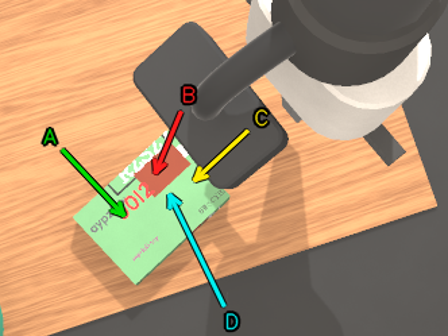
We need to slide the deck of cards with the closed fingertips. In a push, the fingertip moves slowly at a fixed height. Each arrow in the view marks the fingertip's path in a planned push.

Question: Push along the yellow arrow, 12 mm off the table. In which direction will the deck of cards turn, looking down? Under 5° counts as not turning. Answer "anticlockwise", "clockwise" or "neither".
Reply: neither
